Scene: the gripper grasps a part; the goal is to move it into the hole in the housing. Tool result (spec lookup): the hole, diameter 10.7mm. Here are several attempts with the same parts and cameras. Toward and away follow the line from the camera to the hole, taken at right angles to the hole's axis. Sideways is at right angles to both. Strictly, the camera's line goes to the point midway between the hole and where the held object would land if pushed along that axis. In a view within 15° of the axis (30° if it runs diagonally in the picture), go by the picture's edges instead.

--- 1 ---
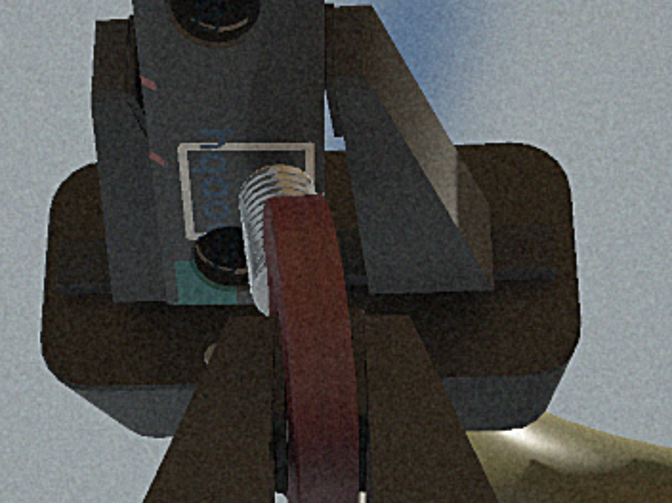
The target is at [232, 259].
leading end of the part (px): [276, 194]

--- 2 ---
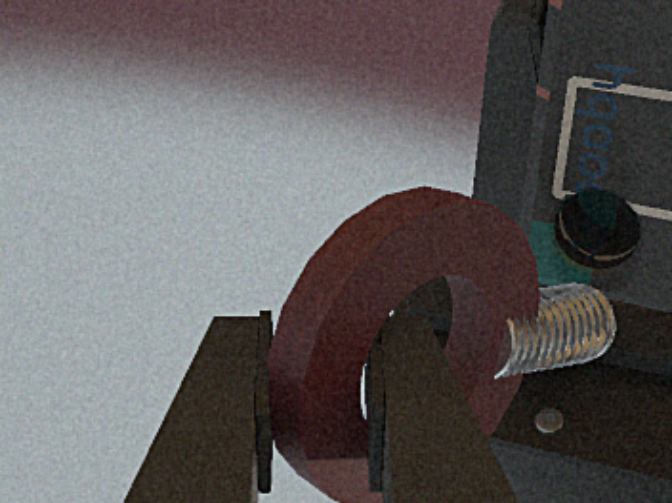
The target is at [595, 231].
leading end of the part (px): [584, 321]

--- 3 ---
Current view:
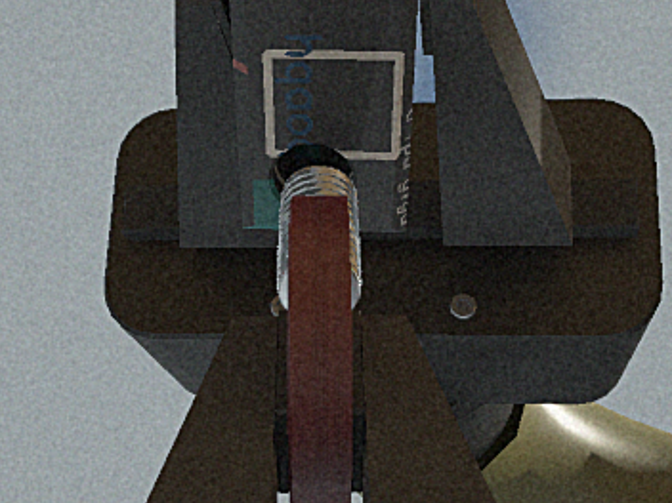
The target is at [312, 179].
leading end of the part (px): [318, 195]

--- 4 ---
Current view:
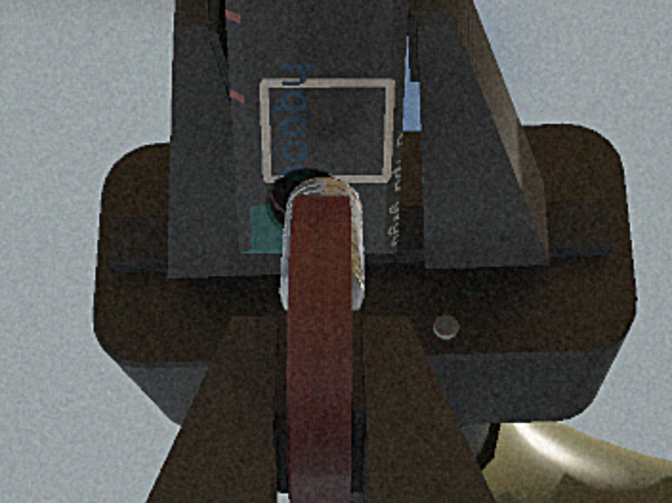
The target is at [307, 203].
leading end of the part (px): [323, 207]

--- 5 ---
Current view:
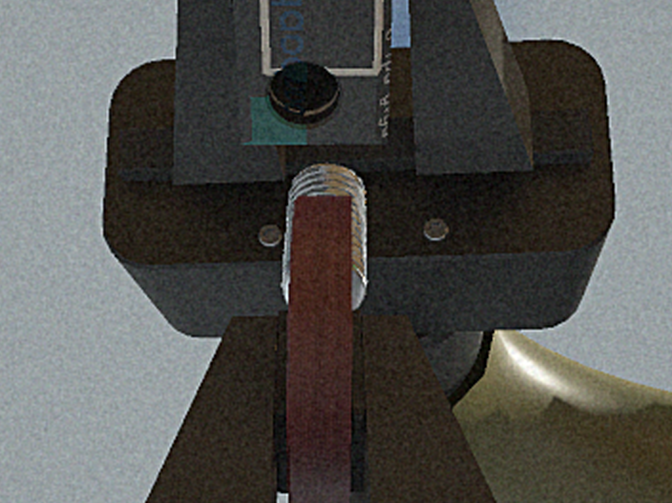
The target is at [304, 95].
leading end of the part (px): [327, 193]

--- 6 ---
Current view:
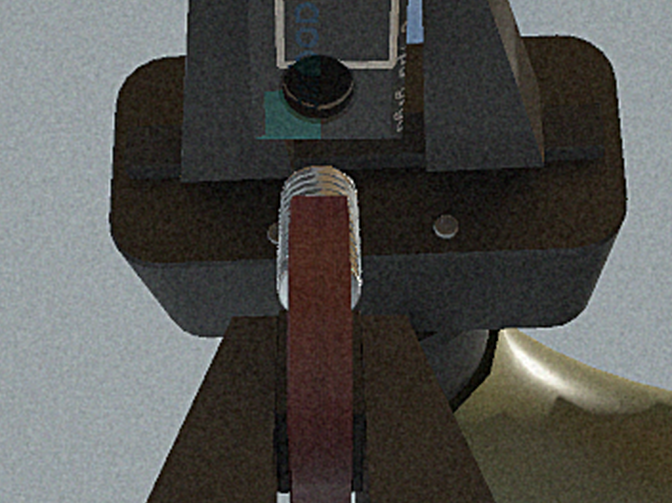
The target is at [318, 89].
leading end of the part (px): [318, 195]

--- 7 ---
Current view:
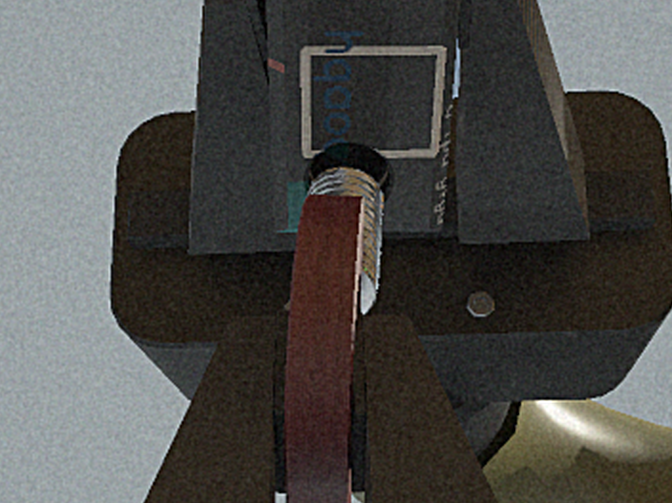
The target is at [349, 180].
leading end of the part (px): [344, 197]

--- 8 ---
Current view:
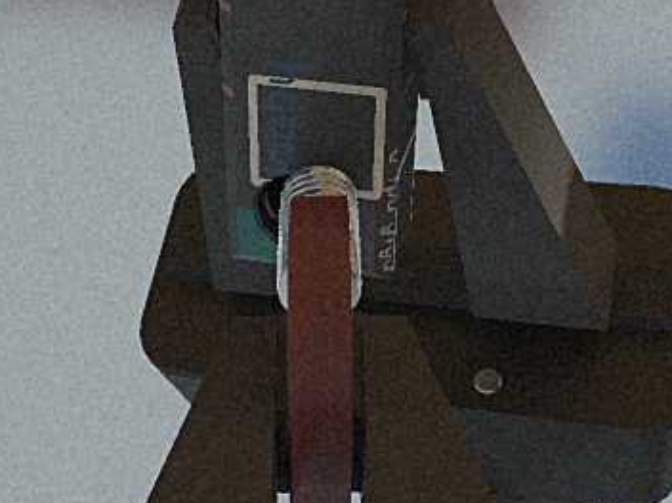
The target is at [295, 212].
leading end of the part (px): [318, 195]
